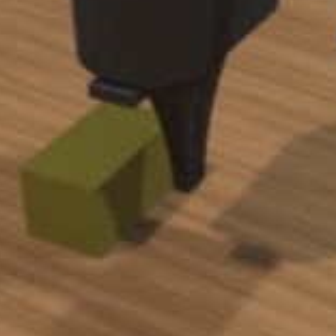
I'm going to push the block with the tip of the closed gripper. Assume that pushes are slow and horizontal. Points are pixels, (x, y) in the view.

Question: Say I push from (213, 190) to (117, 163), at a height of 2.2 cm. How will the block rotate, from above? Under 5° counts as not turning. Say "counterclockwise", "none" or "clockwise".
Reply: none
